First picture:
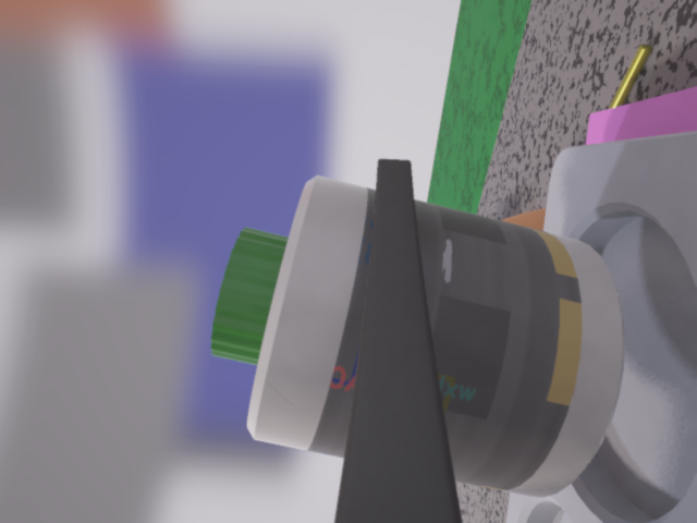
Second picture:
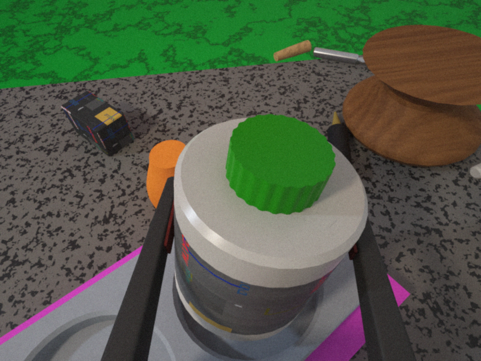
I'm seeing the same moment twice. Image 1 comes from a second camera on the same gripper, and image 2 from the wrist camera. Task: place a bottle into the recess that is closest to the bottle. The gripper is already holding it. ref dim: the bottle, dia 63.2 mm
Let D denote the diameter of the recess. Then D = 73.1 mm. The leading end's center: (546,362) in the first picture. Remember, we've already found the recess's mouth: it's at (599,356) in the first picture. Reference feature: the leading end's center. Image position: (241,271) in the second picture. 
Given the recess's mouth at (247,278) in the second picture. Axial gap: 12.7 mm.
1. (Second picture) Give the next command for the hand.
Tilt the bottle's back end 11 deg left and 3 deg to the near side, pivoting on its leading end. Then guide it straight in.
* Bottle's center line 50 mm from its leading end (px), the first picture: (354,318)
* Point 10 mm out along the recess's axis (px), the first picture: (559,354)
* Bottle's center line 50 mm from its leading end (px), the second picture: (262,209)
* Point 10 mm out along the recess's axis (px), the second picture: (246,270)
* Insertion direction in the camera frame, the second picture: [0.04, 0.62, 0.78]
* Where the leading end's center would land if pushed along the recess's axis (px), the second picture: (242,280)
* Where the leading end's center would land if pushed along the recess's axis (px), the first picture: (596,365)
